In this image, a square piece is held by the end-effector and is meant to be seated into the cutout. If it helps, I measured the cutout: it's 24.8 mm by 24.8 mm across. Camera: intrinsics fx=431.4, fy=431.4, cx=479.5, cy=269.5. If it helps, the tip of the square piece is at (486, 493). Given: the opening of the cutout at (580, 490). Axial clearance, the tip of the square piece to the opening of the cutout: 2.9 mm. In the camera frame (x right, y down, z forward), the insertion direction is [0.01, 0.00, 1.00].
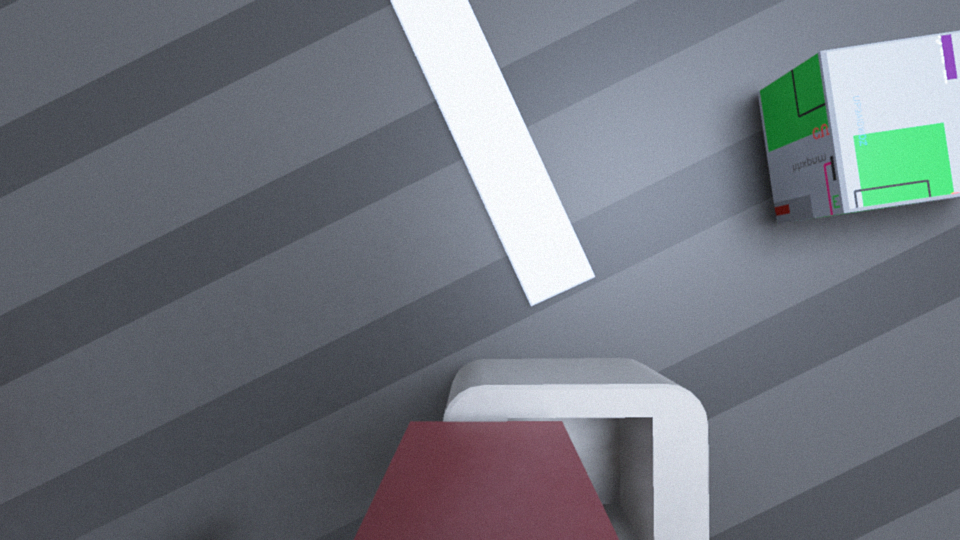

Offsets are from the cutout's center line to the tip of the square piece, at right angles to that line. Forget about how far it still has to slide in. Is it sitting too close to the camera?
Yes
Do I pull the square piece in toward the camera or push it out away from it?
Push it out away from the camera, 4.6 mm.
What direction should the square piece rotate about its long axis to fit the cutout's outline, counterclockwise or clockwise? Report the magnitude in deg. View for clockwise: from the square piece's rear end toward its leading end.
0 degrees
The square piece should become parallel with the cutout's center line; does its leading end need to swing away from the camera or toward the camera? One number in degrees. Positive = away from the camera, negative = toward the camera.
+1
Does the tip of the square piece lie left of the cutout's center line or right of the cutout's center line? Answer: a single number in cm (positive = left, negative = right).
+1.54
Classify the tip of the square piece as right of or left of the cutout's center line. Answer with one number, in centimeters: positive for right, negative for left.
-1.54
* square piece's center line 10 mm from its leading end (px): (486, 531)
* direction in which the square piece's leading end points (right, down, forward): [0.01, -0.02, 1.00]
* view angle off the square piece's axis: 28 degrees
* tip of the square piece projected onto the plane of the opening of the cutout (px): (486, 484)
